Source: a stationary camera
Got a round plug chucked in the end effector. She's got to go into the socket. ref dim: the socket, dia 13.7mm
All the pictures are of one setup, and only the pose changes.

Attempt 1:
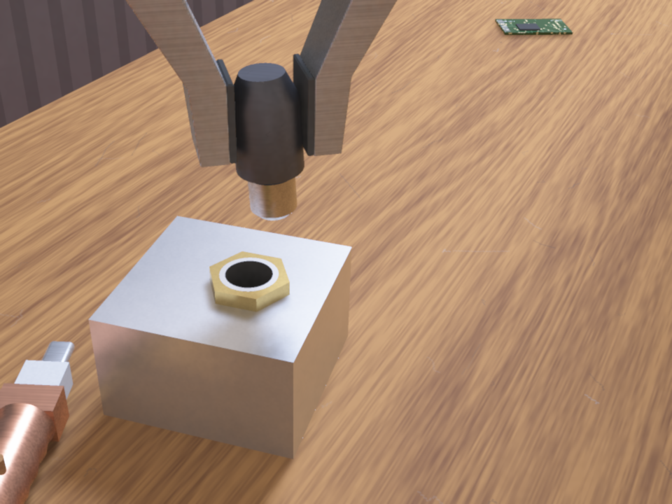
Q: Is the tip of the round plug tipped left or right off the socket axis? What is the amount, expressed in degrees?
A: Right, 3.8°
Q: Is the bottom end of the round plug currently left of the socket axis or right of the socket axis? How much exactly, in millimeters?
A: Right, 7.5 mm

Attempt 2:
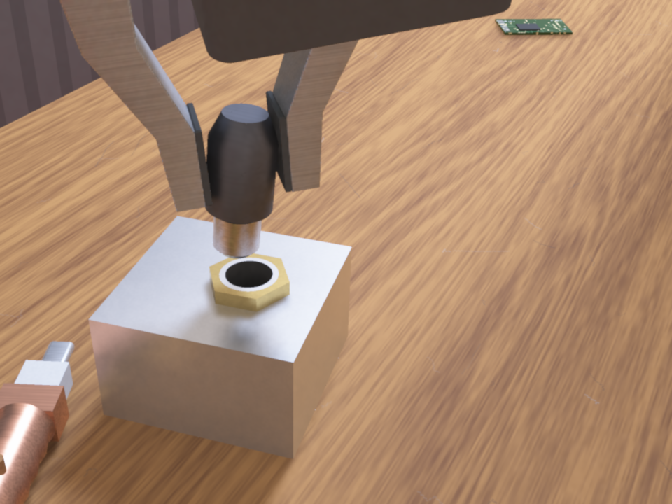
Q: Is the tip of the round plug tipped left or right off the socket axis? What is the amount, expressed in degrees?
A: Left, 5.3°
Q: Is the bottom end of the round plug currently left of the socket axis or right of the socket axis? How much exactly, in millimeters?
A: Left, 3.4 mm

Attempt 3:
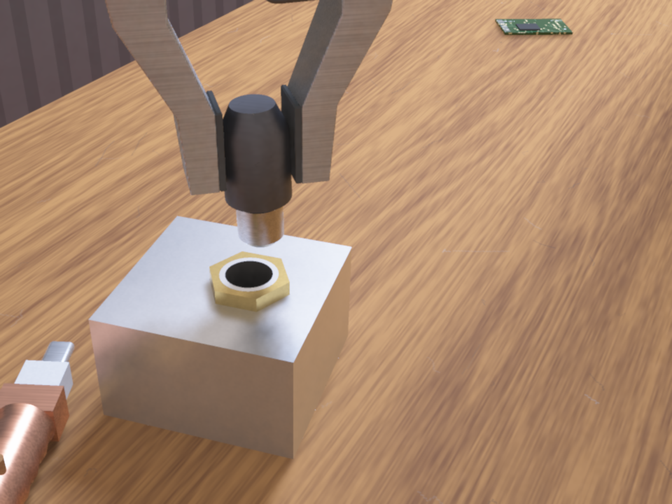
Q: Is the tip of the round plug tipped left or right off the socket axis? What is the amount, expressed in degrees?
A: Right, 2.3°
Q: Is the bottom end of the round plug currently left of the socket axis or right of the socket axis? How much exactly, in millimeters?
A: Right, 3.8 mm

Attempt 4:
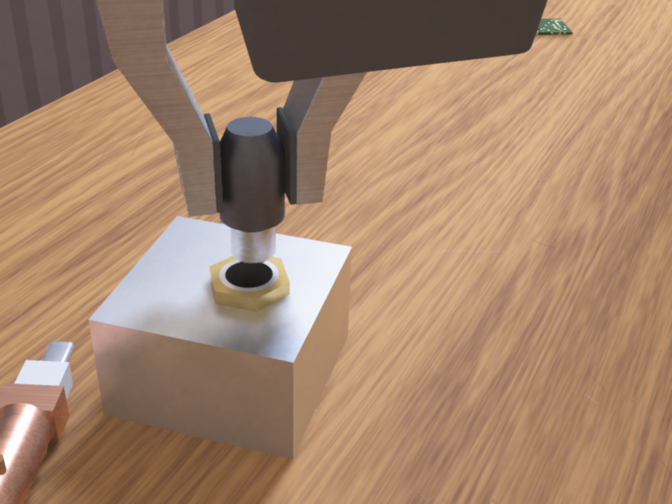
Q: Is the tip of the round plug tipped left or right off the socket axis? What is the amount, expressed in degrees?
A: 0.0°
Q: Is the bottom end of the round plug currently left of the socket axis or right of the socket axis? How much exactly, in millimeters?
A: Right, 1.5 mm

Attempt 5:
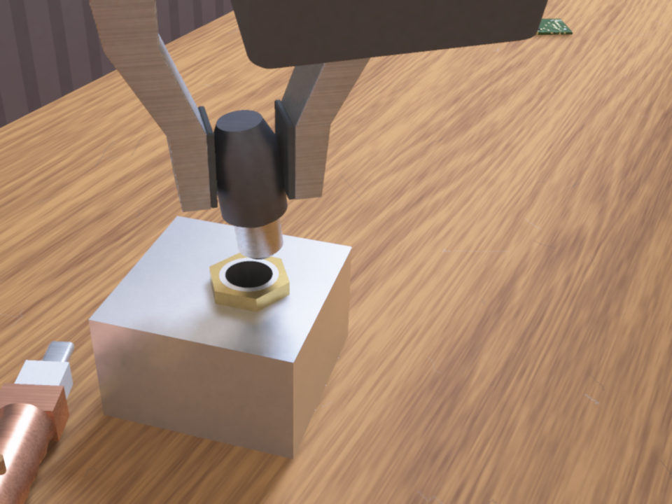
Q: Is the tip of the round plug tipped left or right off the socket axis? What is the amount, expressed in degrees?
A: Right, 7.0°
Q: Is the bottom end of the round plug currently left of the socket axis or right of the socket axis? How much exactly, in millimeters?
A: Right, 3.8 mm
